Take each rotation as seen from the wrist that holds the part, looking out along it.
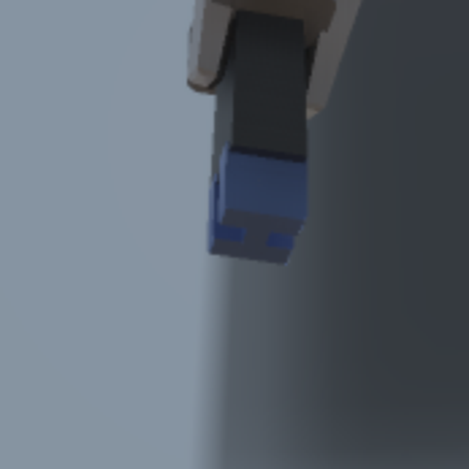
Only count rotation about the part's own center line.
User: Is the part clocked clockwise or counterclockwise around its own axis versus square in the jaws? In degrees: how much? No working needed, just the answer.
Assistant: 9° clockwise
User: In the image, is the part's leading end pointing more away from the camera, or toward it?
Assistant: toward
